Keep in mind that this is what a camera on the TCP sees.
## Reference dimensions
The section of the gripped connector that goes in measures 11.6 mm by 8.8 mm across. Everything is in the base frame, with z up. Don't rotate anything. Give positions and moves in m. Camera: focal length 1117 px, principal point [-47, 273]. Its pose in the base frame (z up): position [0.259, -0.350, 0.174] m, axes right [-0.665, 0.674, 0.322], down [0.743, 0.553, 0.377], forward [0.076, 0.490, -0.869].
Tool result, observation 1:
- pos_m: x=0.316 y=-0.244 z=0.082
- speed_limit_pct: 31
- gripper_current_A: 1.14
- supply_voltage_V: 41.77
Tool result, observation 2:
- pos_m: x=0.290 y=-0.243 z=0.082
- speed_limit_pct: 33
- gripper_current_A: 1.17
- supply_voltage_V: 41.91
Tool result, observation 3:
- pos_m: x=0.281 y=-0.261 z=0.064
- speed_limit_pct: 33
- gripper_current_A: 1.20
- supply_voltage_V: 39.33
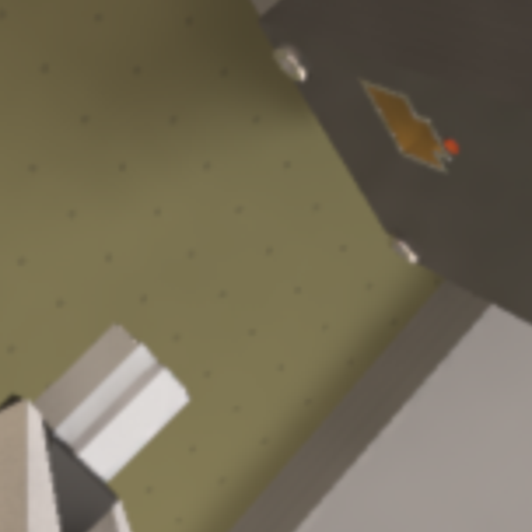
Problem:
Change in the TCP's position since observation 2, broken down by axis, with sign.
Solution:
x=-0.009 y=-0.018 z=-0.018
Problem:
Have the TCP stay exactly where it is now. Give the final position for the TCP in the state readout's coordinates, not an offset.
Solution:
x=0.281 y=-0.261 z=0.064
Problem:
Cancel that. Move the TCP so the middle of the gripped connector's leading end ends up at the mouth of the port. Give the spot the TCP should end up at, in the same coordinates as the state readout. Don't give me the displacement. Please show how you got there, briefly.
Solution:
Now at x=0.281 y=-0.261 z=0.064
Move by x=-0.043 y=0.005 z=-0.001
x: 0.281 - 0.043 = 0.238
y: -0.261 + 0.005 = -0.256
z: 0.064 - 0.001 = 0.063
So: x=0.238 y=-0.256 z=0.063
